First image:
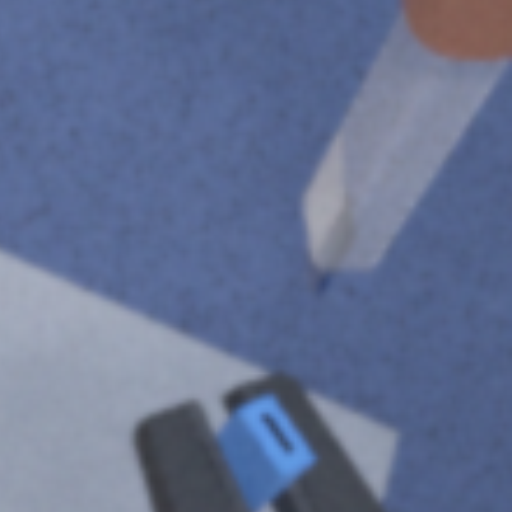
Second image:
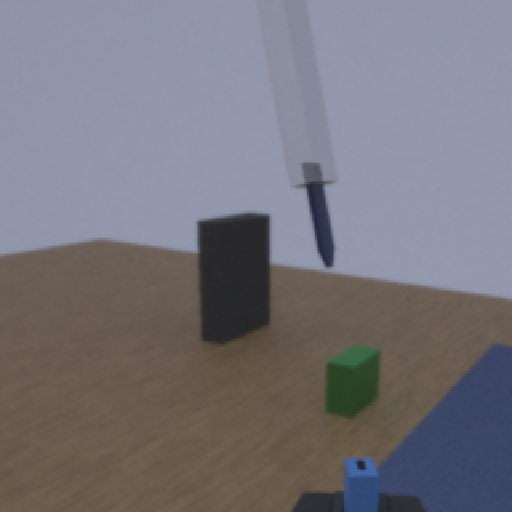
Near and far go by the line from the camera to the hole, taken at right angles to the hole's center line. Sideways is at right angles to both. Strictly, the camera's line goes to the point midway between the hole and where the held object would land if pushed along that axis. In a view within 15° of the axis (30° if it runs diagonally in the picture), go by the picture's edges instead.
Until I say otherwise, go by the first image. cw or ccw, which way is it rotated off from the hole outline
cw

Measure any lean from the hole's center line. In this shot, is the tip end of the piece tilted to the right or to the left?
It's tilted to the right.

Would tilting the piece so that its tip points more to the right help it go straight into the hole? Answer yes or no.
no

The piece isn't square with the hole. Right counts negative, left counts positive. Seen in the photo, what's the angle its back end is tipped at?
4°

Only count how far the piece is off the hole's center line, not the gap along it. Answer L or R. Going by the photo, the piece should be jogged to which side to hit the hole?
R

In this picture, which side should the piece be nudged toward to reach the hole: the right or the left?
It should be nudged toward the right.

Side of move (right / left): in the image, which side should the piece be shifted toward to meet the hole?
Right

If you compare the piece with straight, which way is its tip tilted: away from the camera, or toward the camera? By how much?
Away from the camera, 11 degrees
